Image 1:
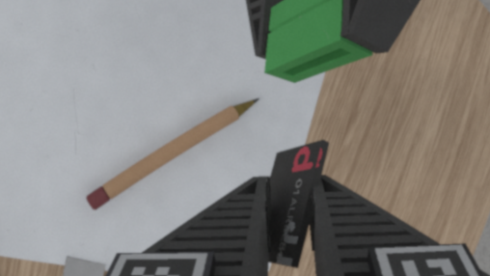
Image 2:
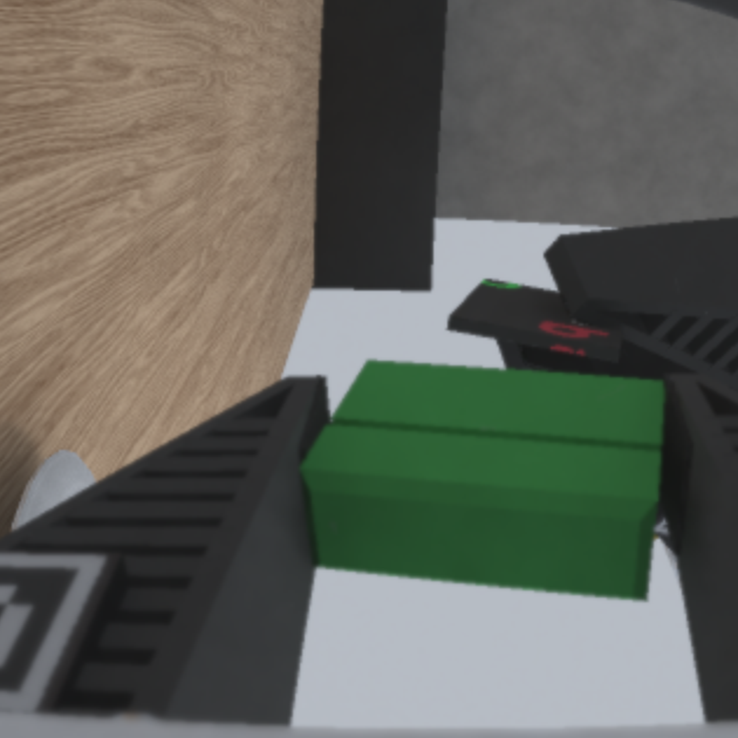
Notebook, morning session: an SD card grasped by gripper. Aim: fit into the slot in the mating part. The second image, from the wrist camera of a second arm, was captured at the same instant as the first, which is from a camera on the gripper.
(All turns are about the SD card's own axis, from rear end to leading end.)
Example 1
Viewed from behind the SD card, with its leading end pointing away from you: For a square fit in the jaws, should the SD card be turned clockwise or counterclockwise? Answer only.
Counterclockwise
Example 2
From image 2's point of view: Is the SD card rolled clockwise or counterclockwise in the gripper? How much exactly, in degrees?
31° counterclockwise
